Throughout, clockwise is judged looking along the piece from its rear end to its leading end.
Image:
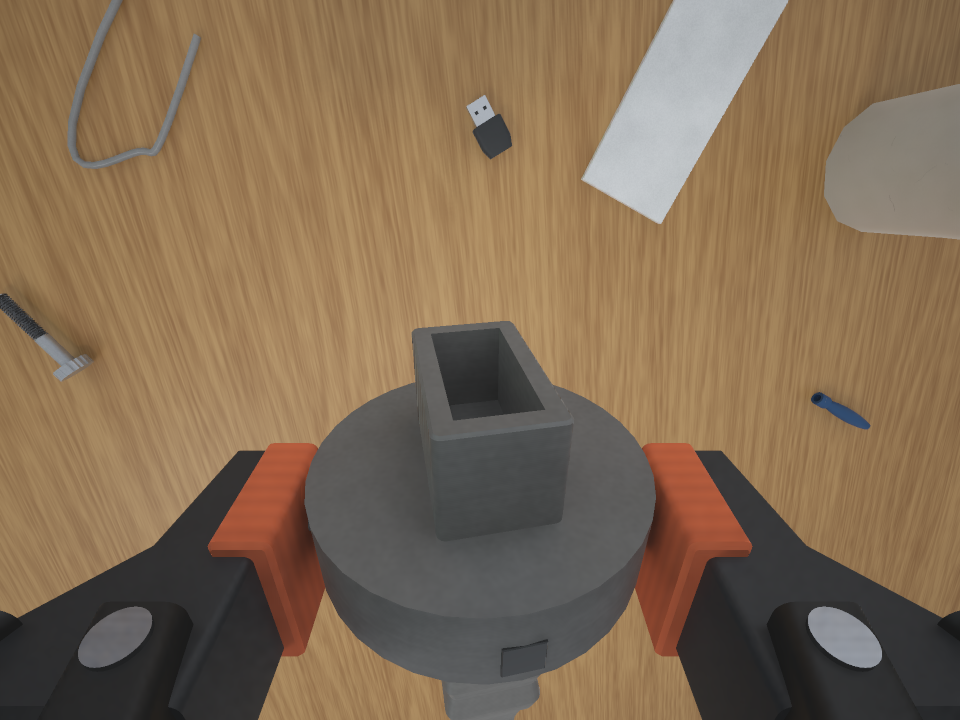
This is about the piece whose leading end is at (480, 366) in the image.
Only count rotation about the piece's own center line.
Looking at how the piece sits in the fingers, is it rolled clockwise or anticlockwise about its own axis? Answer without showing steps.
clockwise

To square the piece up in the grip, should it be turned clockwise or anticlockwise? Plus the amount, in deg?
anticlockwise, 11°
